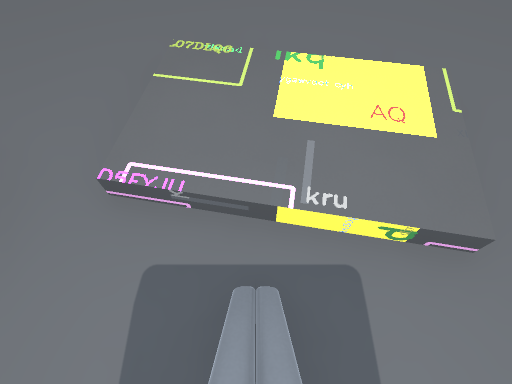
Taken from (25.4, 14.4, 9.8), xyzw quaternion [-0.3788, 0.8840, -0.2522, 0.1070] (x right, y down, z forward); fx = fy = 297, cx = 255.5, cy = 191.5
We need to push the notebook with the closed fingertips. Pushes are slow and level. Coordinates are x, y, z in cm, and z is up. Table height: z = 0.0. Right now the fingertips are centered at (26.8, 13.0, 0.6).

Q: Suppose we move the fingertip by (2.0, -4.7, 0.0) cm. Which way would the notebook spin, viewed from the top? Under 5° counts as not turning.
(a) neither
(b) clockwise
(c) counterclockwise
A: c

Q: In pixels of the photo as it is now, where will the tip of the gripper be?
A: (309, 170)

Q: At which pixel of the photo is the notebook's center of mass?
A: (295, 126)
